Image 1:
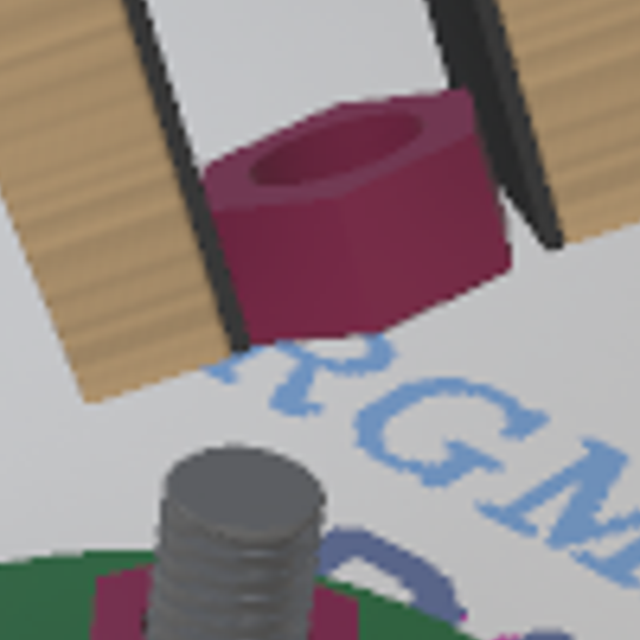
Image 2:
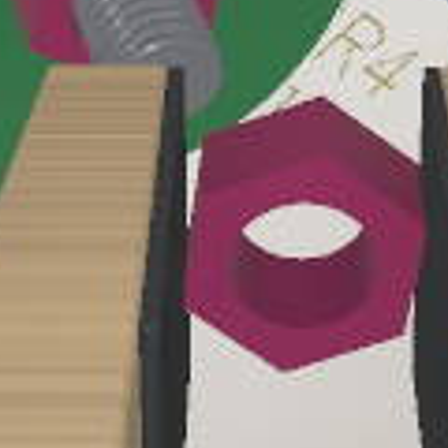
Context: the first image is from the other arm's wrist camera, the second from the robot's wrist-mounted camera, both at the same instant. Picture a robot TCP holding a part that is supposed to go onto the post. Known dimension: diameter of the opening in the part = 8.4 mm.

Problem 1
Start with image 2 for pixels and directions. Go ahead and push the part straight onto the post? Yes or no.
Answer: No. Swing the part's back end 14° to the right and 22° further from the camera, pivoting on its leading end. Move the part 4.5 mm to the left and 1.8 mm nearer to the camera. Then guide it straight on.
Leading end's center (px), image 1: [376, 285]
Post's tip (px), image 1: [245, 487]
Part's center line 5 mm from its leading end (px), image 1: [346, 185]
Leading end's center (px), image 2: [301, 199]
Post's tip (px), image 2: [168, 85]
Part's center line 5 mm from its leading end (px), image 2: [303, 248]
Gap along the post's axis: 11.3 mm
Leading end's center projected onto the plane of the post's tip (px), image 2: [238, 72]
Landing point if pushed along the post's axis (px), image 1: [345, 490]
